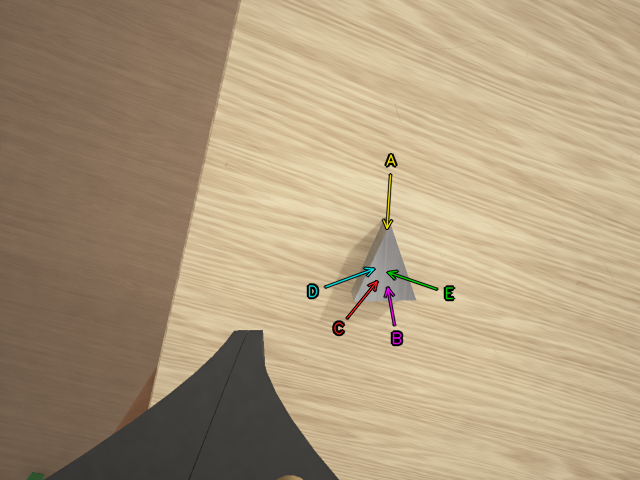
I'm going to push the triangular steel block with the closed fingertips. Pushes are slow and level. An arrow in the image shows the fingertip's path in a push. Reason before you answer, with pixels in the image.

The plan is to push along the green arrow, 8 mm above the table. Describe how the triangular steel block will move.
Center of mass: (384, 271)
Path: (436, 289) to (388, 272)
The line of the push goes through the center of mass.
The fingertip meets that side 43° from head-on, so it slides along it, and the force ends up left of the center of mass.
That turns it clockwise.
Answer: It slides, and turns clockwise by about 20° (seen from above).
